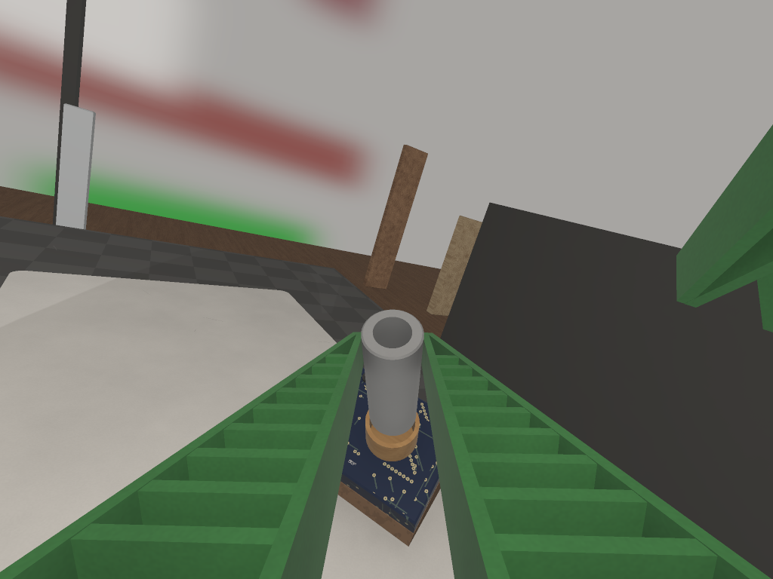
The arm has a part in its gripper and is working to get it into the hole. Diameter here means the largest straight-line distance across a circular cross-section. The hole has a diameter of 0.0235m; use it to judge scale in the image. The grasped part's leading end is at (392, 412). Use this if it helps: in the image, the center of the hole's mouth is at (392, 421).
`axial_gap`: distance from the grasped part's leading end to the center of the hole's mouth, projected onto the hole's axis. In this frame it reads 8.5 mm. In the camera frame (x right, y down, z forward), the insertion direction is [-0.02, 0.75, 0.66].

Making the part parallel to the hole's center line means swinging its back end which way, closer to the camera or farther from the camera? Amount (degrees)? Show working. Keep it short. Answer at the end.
If it were straight, the part would be seen about 30° from end-on
It's seen about 26° from end-on
Its back end leans 30 - 26 = 4° closer to the camera, so its tip points farther from the camera
=> 4° farther
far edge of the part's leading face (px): (393, 391)
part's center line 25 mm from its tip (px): (392, 386)
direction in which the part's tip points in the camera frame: [0.02, 0.70, 0.72]
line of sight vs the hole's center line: 29°
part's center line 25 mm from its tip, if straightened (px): (394, 383)
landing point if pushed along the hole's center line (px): (392, 421)
